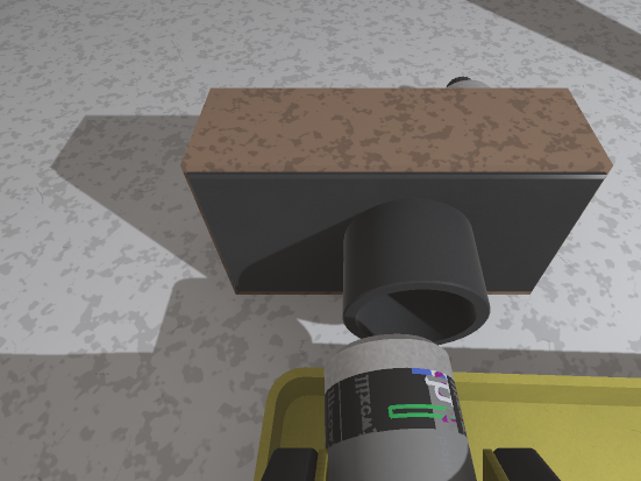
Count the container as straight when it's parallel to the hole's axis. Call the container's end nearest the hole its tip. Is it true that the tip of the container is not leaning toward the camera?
Yes
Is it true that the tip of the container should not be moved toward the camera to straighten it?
No
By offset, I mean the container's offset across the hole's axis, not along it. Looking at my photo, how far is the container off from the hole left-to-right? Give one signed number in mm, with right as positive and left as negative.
-7.7 mm
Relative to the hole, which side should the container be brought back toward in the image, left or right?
Right
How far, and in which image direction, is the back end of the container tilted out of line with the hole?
3.9° to the right
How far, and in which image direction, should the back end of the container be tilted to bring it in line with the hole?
3.9° to the left
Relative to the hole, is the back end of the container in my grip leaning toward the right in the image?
Yes
